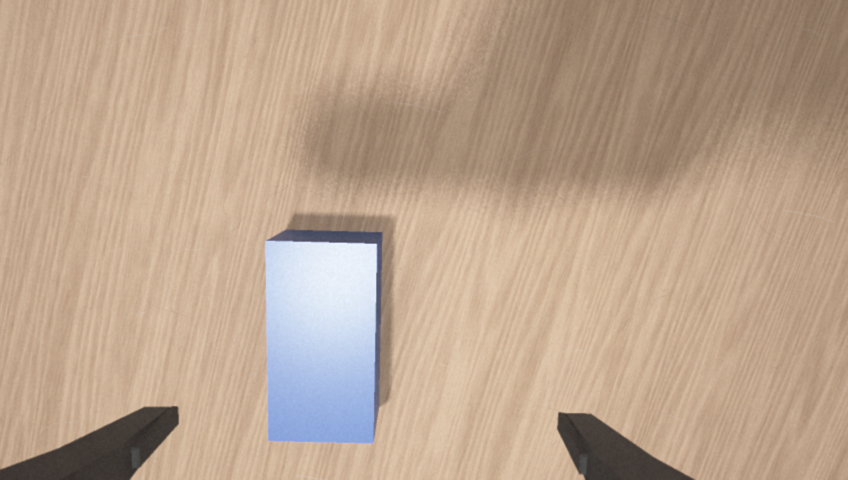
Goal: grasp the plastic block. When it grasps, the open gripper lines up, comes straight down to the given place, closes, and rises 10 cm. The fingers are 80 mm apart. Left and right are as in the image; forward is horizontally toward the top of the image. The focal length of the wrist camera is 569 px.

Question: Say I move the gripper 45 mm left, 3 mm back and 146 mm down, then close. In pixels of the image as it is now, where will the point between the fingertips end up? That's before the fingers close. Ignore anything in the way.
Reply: (301, 279)

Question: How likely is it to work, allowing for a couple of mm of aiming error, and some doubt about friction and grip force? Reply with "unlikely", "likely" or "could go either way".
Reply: likely
